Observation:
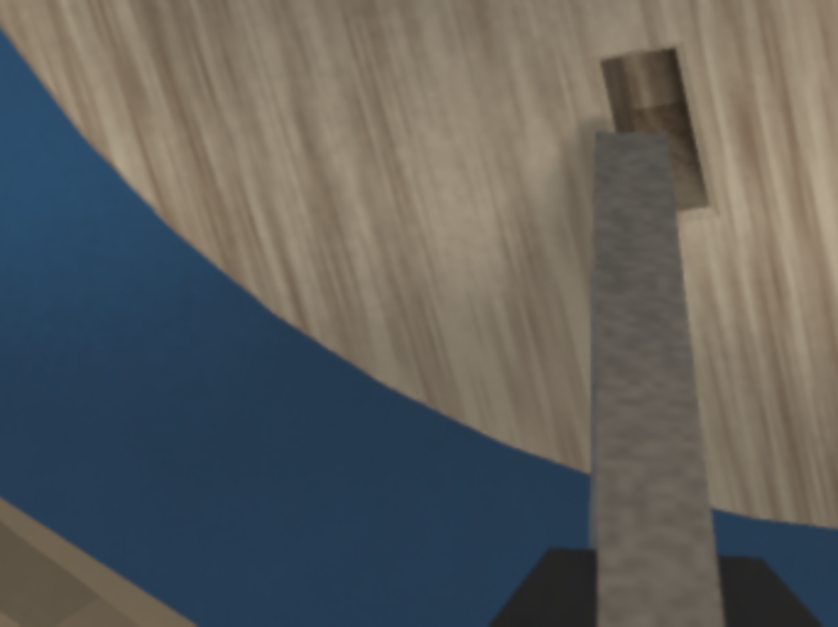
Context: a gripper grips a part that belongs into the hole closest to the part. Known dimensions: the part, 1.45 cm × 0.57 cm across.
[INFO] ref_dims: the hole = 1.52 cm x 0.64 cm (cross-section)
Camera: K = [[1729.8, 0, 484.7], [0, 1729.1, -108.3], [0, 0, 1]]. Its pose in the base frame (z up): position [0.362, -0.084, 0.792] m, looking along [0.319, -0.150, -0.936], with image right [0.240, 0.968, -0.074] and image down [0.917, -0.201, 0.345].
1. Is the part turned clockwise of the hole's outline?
Yes.
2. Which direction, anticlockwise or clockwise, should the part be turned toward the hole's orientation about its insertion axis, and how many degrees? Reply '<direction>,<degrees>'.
anticlockwise,13
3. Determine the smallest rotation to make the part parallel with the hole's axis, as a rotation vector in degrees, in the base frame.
[2, 7, 0]
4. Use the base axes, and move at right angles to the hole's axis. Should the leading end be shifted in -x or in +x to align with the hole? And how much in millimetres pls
-x, 2 mm
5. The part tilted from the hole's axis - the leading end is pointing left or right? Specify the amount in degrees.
Left, 1°
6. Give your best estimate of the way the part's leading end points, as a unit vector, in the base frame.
[0.11, -0.04, -0.99]
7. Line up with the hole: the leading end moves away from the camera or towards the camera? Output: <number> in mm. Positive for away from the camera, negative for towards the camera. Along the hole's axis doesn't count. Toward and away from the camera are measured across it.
-3
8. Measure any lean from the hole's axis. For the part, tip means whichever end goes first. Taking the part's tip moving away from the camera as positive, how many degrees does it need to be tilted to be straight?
-7°
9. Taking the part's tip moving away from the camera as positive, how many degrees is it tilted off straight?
7°
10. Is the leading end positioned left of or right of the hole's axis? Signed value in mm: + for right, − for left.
-2
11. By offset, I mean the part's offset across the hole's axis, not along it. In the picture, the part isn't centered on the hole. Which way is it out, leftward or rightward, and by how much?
Leftward, 2 mm
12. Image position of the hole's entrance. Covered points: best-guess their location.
x=655, y=138
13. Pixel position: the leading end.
x=628, y=215
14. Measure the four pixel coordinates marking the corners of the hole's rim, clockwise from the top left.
x=599, y=64, x=675, y=50, x=710, y=211, x=636, y=223
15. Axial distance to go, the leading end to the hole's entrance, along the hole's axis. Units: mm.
8 mm
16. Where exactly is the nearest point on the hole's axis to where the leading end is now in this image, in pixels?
x=657, y=184
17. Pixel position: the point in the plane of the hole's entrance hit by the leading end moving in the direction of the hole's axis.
x=627, y=168
